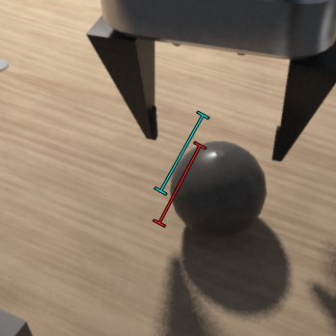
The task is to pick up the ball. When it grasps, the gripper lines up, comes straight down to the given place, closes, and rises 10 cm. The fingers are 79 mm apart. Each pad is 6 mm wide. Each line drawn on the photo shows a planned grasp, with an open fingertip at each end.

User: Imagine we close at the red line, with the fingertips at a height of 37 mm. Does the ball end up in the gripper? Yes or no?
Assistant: No
